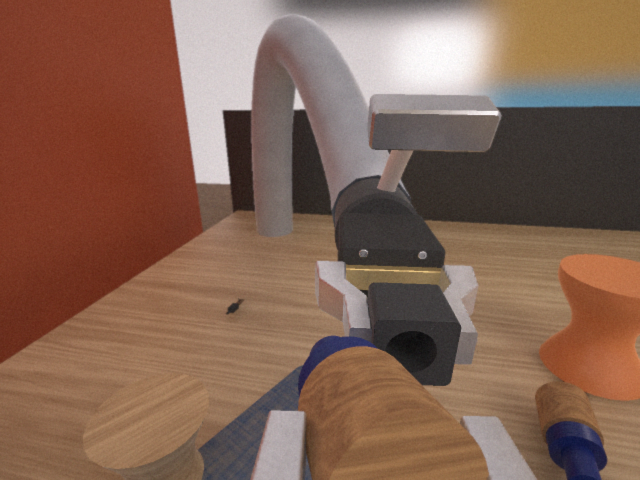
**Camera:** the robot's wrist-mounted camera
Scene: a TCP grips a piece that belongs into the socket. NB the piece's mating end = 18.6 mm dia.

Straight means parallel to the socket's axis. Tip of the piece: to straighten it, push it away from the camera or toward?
Toward

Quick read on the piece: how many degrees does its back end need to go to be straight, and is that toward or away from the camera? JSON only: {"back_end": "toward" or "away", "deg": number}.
{"back_end": "away", "deg": 15.3}

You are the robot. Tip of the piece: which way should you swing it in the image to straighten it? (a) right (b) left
a

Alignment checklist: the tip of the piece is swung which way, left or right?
left

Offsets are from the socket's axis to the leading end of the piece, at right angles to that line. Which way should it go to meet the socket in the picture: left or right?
Right
